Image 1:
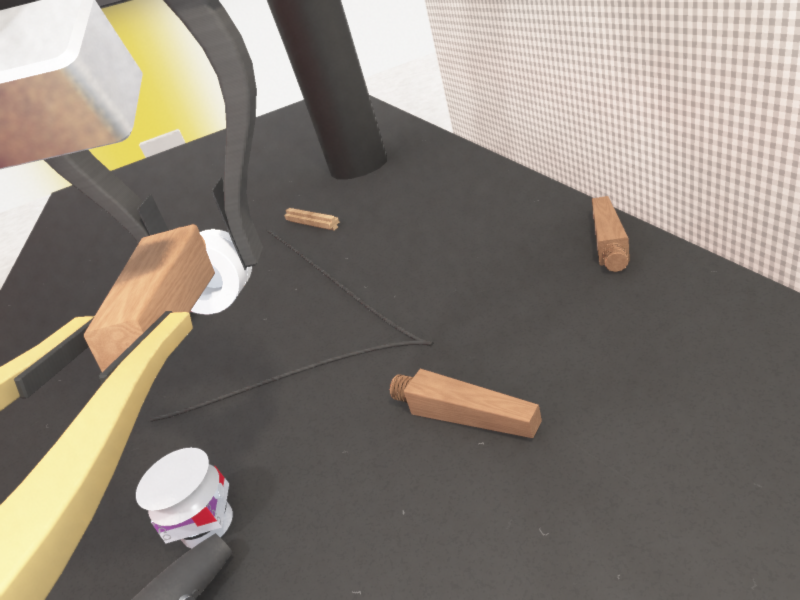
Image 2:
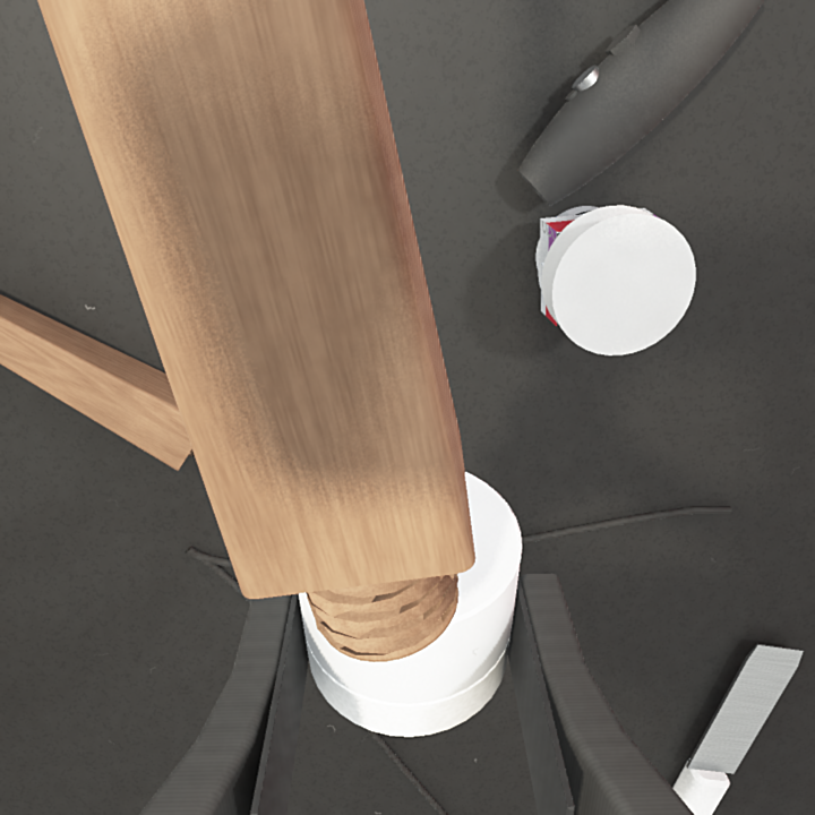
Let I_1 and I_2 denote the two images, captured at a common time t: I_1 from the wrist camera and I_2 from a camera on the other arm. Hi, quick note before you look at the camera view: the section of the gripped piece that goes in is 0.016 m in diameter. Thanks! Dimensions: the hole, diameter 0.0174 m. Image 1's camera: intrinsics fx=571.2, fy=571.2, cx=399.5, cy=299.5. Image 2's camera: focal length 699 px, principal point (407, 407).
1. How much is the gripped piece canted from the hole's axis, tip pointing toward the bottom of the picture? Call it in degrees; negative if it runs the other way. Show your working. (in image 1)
Tip at (185, 246)
50 mm back along its center line: (156, 291)
If it were straight, that would be at (130, 294)
The difference has a component of 1.3 px toward the top of the picture
At about 3.09 px/mm, that's 1.3 / 3.09 = 0.4 mm
Its tail end leans asin(0.4 / 50) = 0° that way
So: 0
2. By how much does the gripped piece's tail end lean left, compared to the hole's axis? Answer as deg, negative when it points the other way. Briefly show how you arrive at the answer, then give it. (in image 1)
Tip at (185, 246)
50 mm back along its center line: (156, 291)
If it were straight, that would be at (130, 294)
The difference has a component of 25.8 px right
At about 3.28 px/mm, that's 25.8 / 3.28 = 7.9 mm
Its tail end leans asin(7.9 / 50) = 9° that way, so its tip points left
So: -9
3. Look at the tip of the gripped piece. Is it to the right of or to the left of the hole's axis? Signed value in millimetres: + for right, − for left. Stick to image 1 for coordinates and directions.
-1.7
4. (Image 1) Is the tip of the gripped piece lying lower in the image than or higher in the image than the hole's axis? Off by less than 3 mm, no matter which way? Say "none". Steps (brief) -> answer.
Tip at (185, 246), hole at (201, 280)
Gap along the axis ≈ 7.0 mm
Pushed straight in, it lands at (191, 241)
Its miss has a component of 40.3 px toward the top of the picture
Scale that way ≈ 2.38 px/mm
Offset = 40.3 / 2.38 = 16.9 mm
So: Higher
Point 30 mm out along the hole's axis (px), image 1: (175, 309)
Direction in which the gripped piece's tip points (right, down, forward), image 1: [-0.17, -0.37, 0.92]
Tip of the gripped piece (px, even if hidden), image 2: (388, 602)
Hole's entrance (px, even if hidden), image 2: (406, 532)
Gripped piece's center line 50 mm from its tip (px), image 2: (254, 116)
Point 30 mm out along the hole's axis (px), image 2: (404, 336)
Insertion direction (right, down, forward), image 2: [0.01, 0.81, 0.59]
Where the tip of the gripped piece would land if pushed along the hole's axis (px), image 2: (389, 642)
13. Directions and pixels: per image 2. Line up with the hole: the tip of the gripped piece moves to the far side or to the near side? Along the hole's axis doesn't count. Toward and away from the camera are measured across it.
Far side
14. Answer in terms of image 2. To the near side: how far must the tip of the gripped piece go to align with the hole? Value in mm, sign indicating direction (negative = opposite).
-16.8
